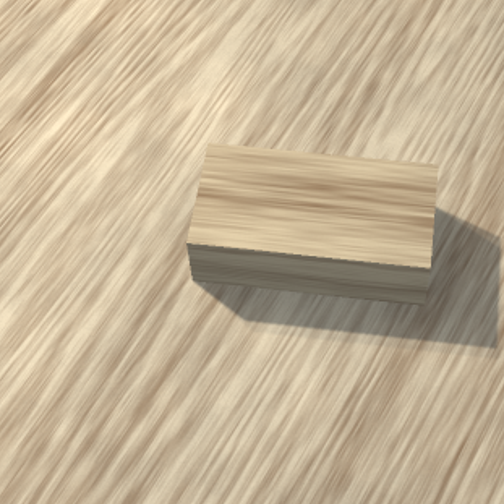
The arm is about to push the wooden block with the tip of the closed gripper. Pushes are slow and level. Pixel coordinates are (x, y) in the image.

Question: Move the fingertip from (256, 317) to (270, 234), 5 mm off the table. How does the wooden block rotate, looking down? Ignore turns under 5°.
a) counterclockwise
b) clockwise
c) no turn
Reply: b
